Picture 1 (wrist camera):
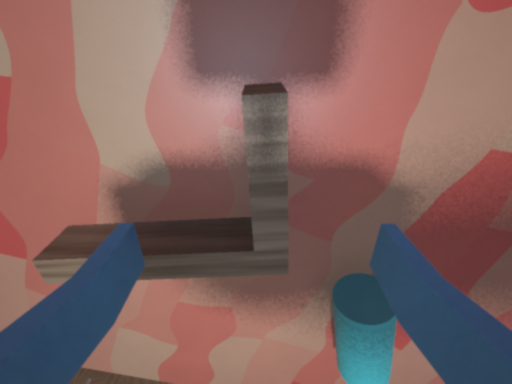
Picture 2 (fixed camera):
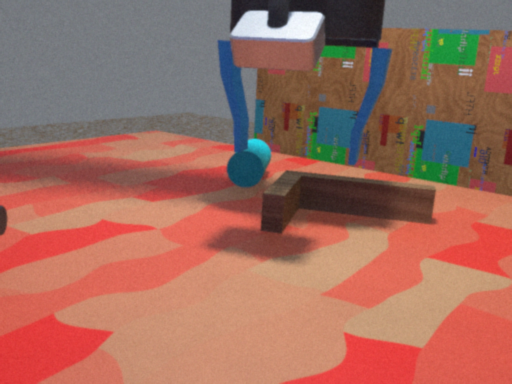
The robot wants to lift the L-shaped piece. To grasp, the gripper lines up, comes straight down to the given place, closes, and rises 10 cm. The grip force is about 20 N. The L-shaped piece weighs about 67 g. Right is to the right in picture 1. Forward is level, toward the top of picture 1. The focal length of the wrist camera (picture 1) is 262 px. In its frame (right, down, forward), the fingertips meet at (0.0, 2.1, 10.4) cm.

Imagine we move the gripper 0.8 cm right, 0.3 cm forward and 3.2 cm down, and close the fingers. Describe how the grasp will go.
It's held firmly, and lifts cleanly.

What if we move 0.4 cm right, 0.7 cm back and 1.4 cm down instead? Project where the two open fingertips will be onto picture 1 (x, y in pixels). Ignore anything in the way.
(164, 237) and (368, 237)
